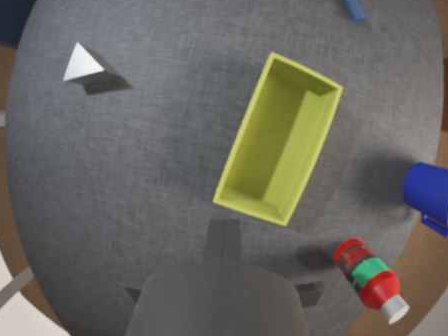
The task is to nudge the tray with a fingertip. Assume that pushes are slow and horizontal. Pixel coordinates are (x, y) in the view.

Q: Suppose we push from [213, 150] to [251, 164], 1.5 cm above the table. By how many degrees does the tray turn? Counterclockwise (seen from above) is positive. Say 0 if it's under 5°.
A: 21
